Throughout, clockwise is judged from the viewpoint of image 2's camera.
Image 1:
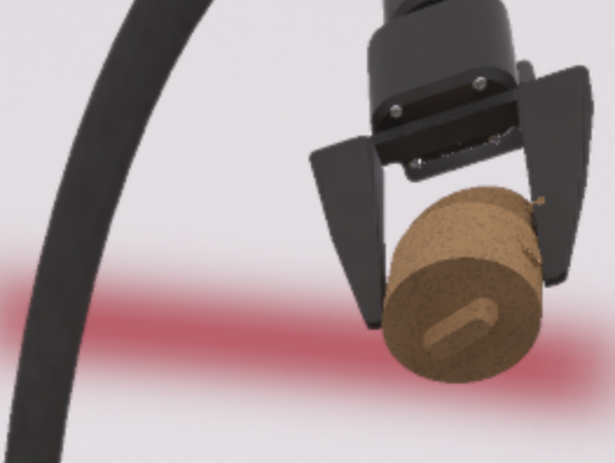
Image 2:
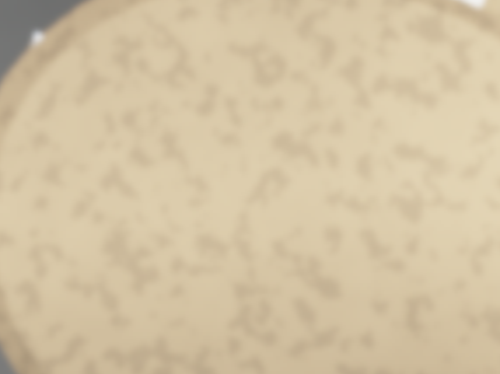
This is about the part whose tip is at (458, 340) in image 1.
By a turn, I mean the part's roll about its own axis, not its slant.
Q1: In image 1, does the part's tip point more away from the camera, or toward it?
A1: toward
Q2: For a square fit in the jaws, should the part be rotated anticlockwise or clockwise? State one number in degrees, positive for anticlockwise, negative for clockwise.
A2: +23.5
